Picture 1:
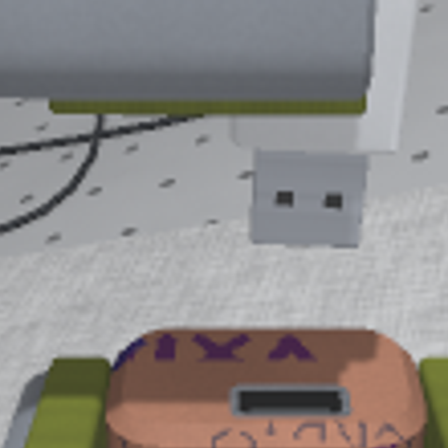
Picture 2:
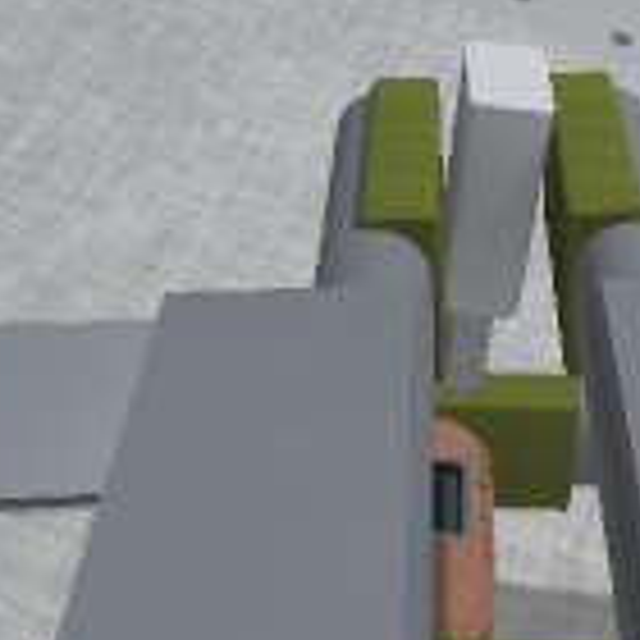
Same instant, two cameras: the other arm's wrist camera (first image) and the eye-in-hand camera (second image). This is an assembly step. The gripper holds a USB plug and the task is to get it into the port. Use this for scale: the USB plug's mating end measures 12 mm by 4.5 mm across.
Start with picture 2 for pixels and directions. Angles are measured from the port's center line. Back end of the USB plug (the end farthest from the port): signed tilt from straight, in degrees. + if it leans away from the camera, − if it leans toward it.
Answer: 3°
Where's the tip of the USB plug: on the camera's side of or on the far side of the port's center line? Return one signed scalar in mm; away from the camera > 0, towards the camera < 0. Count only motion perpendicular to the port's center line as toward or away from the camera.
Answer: 1
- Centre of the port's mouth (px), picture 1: (289, 401)
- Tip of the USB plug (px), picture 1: (303, 238)
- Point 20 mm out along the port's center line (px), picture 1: (293, 252)
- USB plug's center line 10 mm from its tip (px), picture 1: (311, 154)
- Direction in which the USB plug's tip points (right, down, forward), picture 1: [-0.05, 0.86, 0.50]
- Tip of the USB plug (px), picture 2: (461, 359)
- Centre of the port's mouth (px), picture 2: (445, 496)
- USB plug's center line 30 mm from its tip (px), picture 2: (497, 143)
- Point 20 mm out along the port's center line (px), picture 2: (465, 374)
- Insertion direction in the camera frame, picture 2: [-0.13, 0.89, 0.43]
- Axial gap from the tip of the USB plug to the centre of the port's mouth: 21 mm
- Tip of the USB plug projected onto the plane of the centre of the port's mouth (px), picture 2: (439, 489)
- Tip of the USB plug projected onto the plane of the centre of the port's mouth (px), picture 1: (298, 398)
